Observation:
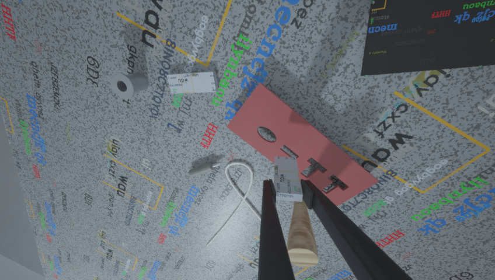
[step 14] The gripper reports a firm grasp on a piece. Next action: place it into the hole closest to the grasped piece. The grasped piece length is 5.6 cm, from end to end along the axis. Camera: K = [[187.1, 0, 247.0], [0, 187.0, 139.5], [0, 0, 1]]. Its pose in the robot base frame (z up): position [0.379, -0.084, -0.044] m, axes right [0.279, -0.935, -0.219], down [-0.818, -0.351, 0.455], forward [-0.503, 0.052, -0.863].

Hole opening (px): [289, 152]
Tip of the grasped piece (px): [285, 159]
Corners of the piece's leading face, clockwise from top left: [274, 156], [296, 157], [295, 163], [274, 162]
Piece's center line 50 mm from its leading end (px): [287, 191]
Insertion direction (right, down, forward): [0.22, -0.46, 0.86]
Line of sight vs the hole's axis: 31°
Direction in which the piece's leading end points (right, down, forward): [0.15, -0.39, 0.91]
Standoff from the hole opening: 22.3 mm
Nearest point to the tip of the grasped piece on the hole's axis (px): [288, 163]
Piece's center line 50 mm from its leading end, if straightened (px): [282, 194]
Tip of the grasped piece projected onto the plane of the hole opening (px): [286, 148]
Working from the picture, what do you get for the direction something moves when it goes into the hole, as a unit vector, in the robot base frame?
[0.00, 0.00, -1.00]
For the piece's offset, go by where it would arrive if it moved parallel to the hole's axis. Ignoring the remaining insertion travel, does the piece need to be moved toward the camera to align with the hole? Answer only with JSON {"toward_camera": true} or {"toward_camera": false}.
{"toward_camera": false}
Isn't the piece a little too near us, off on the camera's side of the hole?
Yes
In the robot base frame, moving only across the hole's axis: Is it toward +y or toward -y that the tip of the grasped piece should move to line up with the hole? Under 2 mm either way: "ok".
-y
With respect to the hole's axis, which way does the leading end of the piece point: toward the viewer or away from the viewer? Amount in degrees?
Away, 4°
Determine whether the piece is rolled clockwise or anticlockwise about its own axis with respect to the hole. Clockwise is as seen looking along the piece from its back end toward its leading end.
Anticlockwise
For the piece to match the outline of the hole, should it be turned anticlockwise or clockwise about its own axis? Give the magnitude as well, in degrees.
Clockwise, 38°
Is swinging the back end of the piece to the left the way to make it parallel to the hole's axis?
Yes
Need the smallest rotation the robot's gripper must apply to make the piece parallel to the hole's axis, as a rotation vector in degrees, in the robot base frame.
[-3, -5, 0]
